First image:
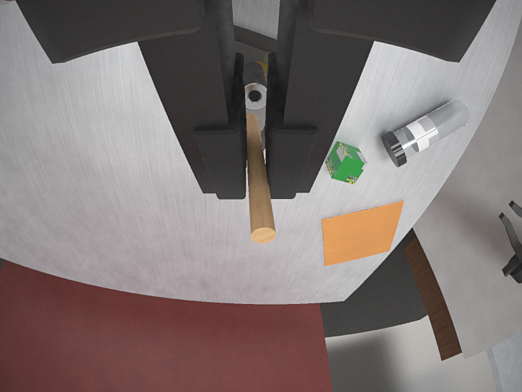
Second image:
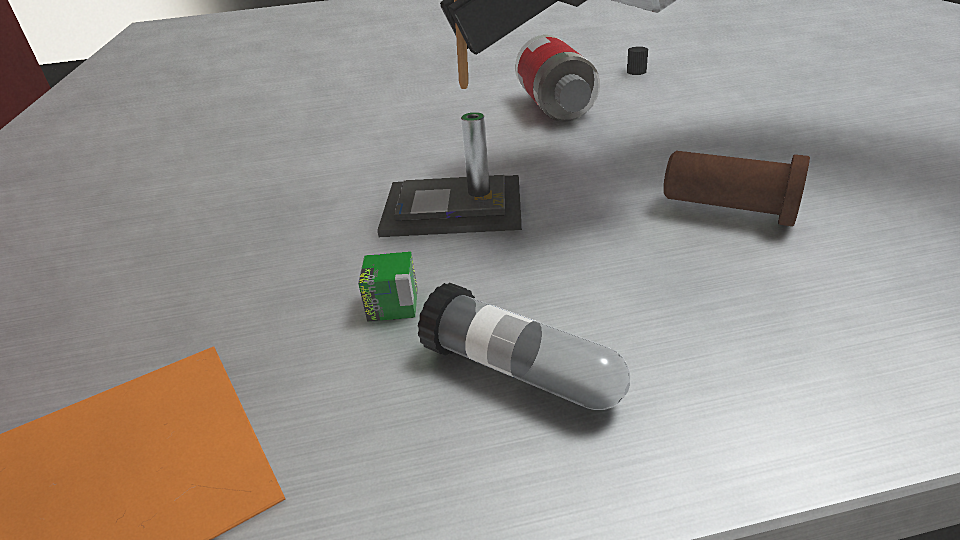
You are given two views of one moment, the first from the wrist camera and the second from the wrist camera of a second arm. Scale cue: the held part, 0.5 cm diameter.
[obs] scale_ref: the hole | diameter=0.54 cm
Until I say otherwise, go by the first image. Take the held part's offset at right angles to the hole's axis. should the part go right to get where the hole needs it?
yes

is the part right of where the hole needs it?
no

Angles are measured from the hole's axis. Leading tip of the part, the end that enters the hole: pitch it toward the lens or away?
Toward the lens

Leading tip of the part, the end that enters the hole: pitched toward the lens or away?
Away

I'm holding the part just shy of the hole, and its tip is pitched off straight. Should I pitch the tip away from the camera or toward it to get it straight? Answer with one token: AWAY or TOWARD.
TOWARD

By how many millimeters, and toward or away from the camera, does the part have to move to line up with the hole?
2.7 mm toward the camera.

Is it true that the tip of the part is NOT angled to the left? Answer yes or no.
no
